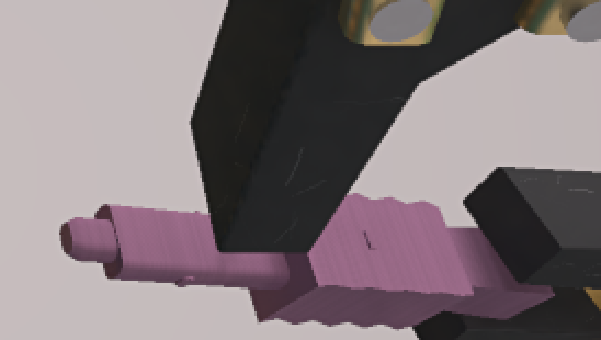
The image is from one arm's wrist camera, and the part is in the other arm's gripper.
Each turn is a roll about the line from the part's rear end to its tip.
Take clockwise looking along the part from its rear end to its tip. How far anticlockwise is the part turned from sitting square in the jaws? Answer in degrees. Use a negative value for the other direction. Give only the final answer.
12.4
